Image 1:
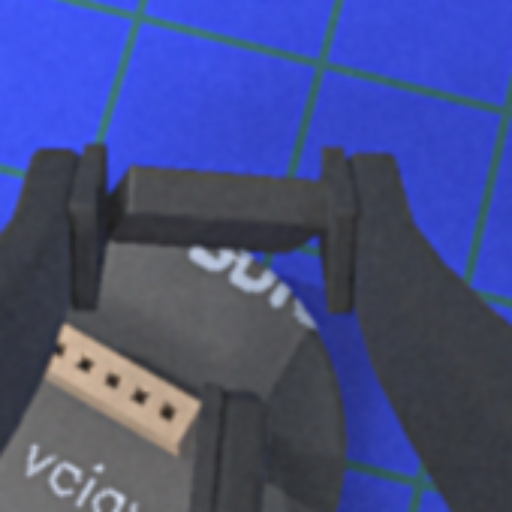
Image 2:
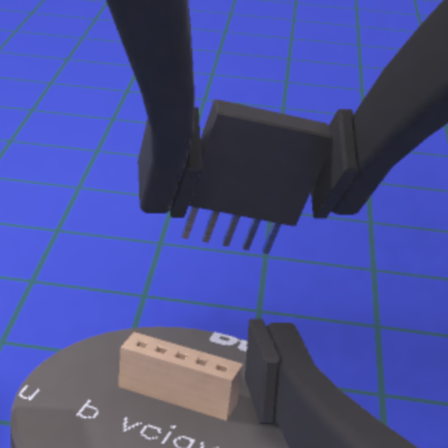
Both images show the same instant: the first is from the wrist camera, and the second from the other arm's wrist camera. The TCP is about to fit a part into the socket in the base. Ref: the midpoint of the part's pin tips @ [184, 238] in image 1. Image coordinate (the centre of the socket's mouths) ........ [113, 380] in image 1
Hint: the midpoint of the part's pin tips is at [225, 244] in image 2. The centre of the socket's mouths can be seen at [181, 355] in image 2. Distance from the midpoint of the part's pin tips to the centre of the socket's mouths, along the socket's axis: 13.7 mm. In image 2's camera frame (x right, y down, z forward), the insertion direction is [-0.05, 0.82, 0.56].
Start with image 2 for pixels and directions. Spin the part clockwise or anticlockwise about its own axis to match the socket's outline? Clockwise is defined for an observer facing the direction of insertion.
Clockwise
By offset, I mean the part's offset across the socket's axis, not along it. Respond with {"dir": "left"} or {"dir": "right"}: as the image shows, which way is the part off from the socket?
{"dir": "right"}
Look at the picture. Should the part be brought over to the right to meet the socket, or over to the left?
left
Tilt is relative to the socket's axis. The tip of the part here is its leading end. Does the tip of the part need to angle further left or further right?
Further right
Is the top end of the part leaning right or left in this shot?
Right.
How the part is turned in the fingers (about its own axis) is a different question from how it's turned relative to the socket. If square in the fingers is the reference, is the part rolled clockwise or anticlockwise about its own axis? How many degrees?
Clockwise, 2 degrees
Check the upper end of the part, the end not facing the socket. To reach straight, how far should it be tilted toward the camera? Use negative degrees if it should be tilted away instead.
-5°
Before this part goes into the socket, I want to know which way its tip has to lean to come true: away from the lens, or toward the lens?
Toward the lens
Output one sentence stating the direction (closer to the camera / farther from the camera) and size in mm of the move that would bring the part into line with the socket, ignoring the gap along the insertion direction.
Move it 13.5 mm closer to the camera.
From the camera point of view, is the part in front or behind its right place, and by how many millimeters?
Behind, 13.5 mm
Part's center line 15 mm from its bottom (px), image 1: [213, 212]
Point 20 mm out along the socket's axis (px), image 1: [102, 338]
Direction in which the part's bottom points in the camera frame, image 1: [-0.21, 0.18, 0.96]
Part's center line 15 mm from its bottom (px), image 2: [255, 166]
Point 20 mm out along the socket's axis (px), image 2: [192, 245]
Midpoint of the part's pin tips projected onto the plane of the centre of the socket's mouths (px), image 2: [216, 315]
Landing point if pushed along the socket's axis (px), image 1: [186, 273]
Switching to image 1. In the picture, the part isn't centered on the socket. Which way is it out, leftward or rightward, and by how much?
Rightward, 7.9 mm
